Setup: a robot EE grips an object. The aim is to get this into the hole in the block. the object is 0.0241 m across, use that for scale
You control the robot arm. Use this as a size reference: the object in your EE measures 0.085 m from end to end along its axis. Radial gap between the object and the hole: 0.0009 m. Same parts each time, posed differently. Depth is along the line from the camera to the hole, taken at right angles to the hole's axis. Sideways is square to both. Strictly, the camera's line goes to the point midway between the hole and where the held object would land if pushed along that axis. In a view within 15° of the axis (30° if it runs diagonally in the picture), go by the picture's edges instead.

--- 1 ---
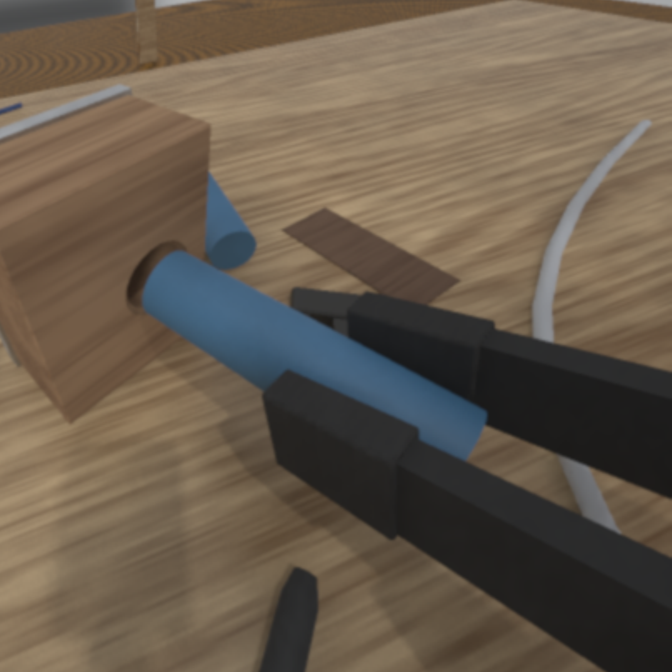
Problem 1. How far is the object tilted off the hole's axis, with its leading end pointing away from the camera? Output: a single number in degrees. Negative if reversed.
-3

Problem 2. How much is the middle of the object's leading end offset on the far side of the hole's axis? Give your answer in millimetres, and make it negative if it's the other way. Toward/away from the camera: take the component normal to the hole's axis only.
-3.5

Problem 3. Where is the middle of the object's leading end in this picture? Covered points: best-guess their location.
[167, 283]

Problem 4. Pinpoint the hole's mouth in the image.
[158, 279]

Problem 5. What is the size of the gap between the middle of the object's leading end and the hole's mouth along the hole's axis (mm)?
6.1

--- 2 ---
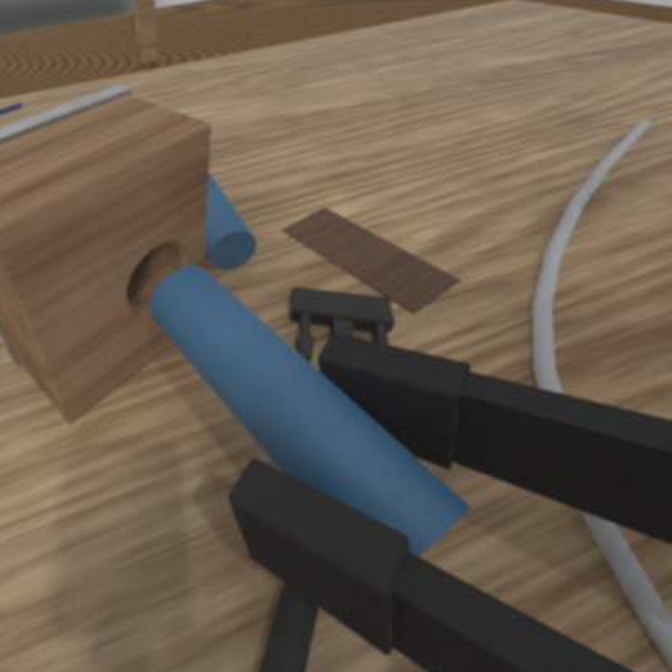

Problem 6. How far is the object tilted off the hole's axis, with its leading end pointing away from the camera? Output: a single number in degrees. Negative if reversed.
7

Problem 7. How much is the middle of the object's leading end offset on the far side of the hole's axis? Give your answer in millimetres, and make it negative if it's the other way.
-0.1

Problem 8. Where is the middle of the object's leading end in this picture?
[180, 295]

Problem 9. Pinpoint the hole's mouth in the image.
[158, 279]

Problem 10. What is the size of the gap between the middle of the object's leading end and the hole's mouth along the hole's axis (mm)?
10.9
